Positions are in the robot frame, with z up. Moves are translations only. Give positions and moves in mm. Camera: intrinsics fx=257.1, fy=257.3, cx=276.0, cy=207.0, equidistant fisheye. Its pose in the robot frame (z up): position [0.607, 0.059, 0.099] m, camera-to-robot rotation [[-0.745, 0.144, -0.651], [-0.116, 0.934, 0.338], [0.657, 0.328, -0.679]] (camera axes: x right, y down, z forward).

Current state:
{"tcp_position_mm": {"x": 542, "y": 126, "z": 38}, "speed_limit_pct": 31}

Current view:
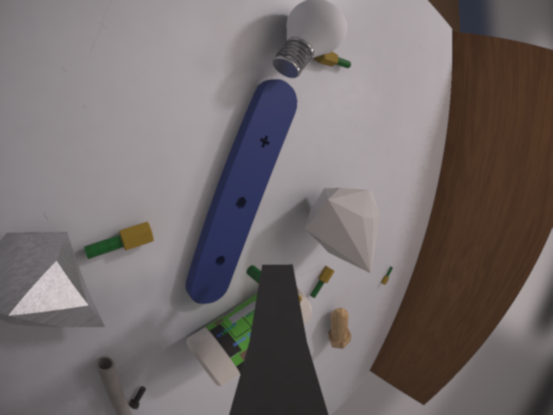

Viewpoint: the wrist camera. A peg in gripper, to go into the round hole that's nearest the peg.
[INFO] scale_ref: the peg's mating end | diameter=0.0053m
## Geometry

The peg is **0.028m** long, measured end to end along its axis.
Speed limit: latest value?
31%
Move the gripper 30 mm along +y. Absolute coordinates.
{"x": 542, "y": 156, "z": 38}
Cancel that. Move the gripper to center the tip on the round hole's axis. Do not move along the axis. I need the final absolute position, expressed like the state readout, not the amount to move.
{"x": 549, "y": 127, "z": 38}
